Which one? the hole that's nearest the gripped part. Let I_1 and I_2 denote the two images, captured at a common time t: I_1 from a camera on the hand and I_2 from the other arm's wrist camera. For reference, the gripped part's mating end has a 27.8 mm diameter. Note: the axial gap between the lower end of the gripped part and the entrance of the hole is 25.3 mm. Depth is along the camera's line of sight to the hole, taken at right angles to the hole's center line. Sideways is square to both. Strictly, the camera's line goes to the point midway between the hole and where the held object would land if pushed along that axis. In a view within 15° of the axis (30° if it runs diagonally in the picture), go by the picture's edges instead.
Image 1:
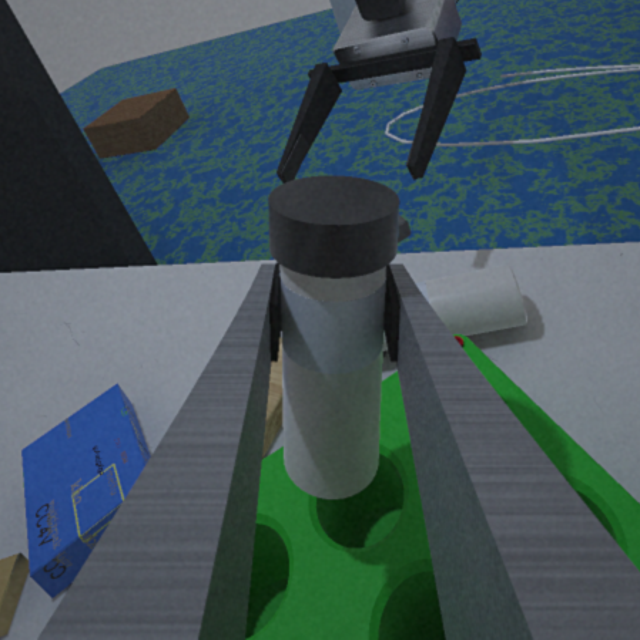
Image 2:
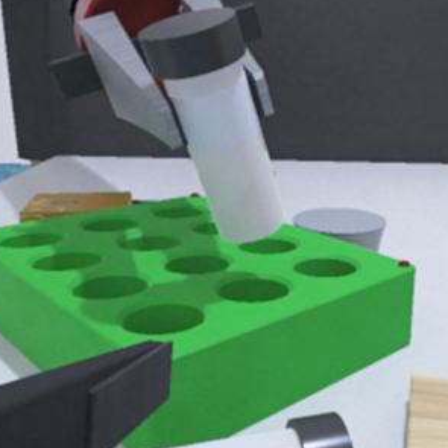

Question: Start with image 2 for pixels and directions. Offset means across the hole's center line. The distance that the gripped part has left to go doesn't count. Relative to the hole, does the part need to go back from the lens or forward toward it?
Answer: Forward toward the lens, 4.4 mm.
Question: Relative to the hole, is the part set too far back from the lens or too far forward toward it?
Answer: Too far back from the lens, 4.4 mm.
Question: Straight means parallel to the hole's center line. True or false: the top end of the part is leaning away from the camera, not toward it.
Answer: False
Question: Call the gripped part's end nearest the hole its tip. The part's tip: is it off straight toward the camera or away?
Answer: Away, by 14.9°.
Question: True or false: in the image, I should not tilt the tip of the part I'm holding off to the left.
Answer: False
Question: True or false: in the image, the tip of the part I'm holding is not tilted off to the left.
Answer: True
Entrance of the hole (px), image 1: [357, 491]
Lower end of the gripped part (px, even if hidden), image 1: [331, 457]
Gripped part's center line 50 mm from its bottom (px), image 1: [332, 307]
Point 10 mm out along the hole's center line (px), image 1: [348, 473]
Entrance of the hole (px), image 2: [253, 286]
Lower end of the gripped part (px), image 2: [252, 224]
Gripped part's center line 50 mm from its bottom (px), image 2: [215, 111]
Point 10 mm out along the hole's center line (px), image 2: [253, 264]
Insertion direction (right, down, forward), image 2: [-0.04, 0.96, 0.29]
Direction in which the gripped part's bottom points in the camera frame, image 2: [0.18, 0.82, 0.54]
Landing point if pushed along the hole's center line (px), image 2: [253, 282]
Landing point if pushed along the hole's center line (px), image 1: [355, 507]
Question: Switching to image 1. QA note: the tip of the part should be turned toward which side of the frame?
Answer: Right
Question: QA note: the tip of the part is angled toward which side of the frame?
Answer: Left
